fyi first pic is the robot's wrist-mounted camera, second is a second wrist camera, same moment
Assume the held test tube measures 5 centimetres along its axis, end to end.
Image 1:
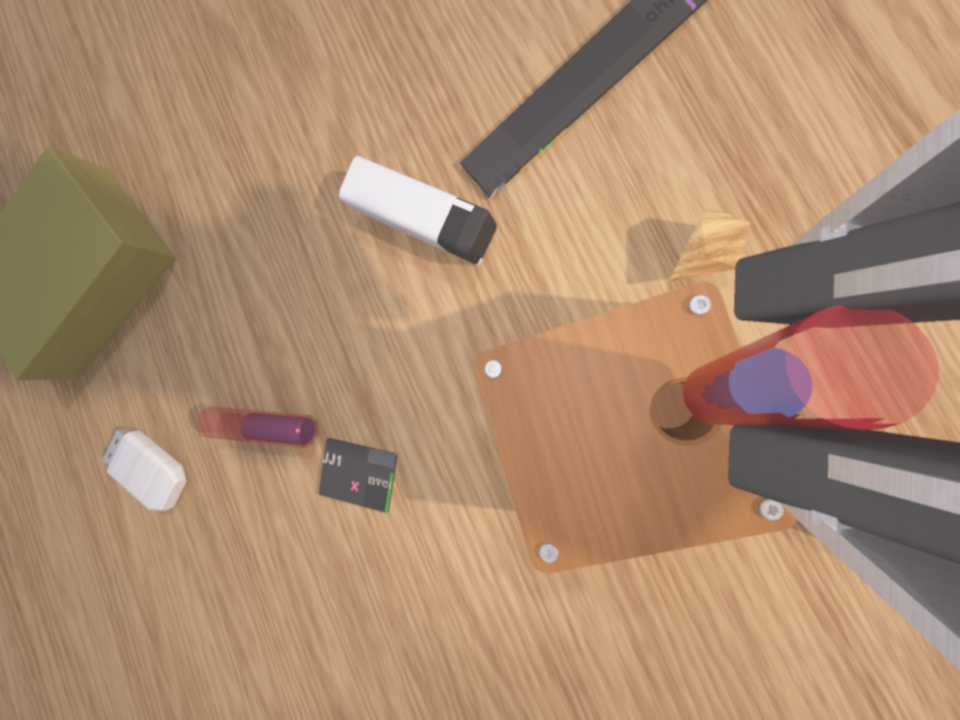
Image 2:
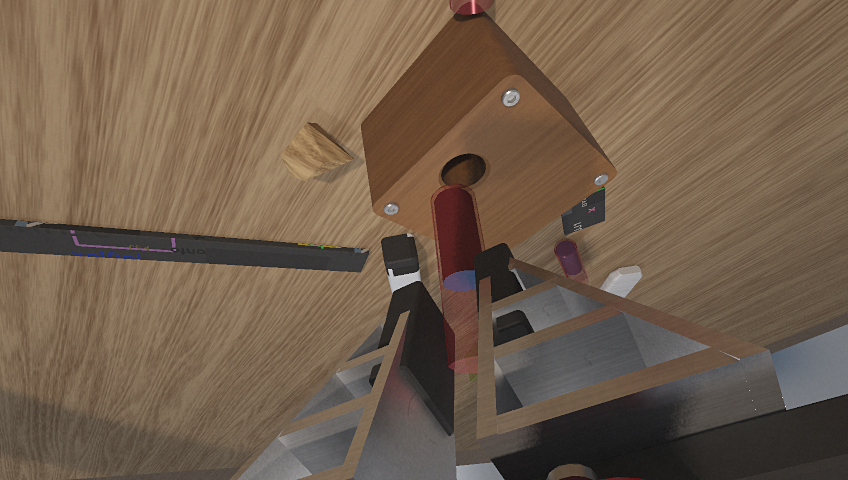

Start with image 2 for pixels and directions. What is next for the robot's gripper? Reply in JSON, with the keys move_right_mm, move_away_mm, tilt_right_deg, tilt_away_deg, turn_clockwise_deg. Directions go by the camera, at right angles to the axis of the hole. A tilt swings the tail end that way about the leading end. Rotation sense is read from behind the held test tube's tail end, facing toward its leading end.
{"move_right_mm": 5.7, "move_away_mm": 2.4, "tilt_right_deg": 7, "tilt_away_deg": -2, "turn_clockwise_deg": 0}
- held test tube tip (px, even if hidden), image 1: (714, 394)
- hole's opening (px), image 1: (686, 411)
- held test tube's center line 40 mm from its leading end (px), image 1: (809, 375)
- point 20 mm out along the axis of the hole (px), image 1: (710, 422)
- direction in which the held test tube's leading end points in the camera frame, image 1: [0.24, 0.14, 0.96]
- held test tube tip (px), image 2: (452, 197)
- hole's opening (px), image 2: (464, 174)
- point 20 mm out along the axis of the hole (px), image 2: (481, 222)
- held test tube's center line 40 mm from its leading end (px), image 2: (471, 323)
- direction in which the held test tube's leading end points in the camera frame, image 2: [-0.08, -0.83, 0.56]
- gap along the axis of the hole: 9.6 mm
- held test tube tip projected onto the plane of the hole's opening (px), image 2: (445, 175)
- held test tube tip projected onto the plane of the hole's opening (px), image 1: (702, 391)
